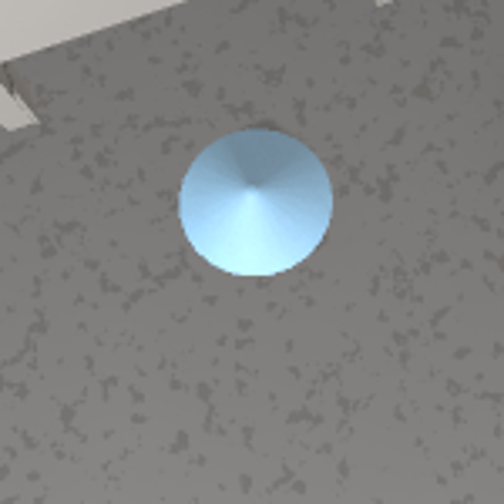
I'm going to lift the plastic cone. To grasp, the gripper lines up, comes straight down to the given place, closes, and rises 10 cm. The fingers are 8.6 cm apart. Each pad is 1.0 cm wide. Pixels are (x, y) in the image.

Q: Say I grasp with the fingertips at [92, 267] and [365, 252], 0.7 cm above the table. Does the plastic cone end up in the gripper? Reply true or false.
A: false
